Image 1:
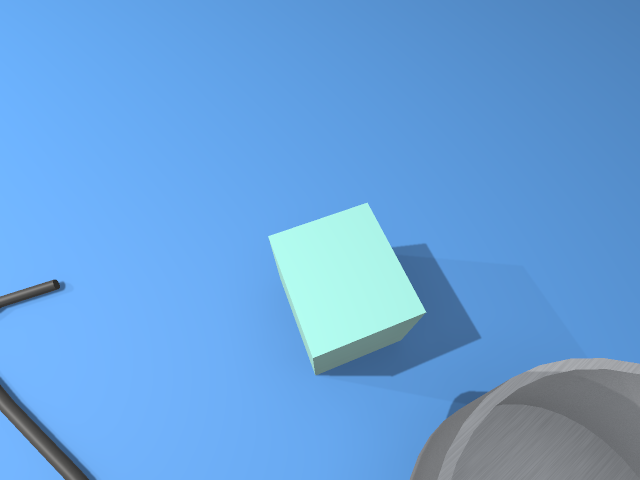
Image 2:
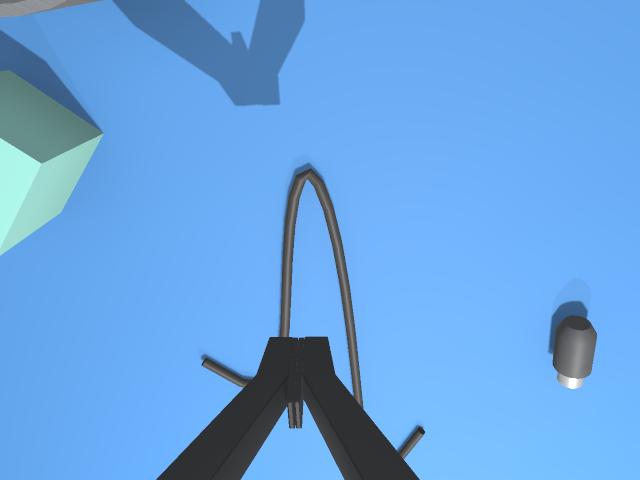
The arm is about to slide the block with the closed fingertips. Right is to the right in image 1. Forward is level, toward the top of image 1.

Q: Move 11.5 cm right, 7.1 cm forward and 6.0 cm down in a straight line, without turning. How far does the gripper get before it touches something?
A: About 13.1 cm
